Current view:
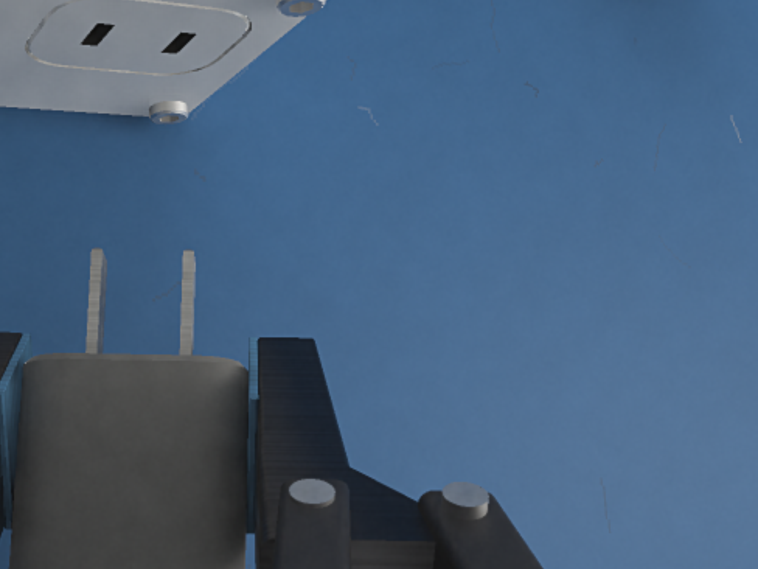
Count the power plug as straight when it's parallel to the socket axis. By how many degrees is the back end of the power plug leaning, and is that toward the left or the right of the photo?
7°, toward the left.

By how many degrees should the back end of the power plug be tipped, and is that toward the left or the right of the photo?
7°, toward the right.

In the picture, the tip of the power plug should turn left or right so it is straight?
left

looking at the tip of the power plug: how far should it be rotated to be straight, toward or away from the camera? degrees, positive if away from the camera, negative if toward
-4°

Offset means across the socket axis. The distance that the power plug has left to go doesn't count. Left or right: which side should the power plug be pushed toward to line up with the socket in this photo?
right

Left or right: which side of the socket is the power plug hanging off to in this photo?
left

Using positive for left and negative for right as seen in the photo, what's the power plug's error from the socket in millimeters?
+2.0 mm

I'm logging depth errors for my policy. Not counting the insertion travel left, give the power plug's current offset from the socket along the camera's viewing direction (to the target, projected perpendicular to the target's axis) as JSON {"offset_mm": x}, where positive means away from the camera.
{"offset_mm": 2.4}

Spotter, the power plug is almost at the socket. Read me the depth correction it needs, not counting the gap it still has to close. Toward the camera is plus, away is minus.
+2.4 mm

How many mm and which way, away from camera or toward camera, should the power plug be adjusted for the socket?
2.4 mm toward the camera.
